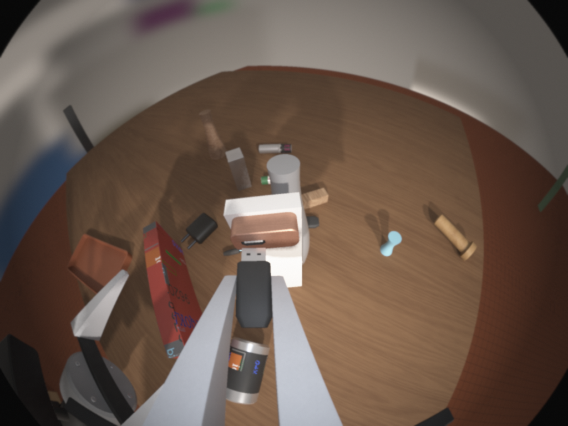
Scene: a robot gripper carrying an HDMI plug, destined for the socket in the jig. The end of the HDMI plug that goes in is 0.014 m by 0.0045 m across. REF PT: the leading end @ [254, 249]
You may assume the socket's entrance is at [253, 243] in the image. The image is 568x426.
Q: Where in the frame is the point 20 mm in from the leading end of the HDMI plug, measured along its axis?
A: [253, 281]
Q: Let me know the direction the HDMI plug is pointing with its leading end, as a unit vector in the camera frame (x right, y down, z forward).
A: [-0.06, -0.78, 0.62]
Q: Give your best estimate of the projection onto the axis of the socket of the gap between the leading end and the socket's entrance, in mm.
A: 3.4
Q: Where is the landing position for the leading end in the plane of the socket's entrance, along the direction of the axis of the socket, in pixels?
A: [254, 244]
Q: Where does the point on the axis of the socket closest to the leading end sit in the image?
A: [253, 248]
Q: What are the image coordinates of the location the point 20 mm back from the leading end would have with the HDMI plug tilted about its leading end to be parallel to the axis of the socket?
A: [253, 281]
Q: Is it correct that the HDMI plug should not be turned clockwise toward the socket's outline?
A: Yes
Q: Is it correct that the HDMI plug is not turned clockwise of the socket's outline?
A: No
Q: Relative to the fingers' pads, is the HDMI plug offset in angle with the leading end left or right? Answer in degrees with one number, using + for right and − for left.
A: -1
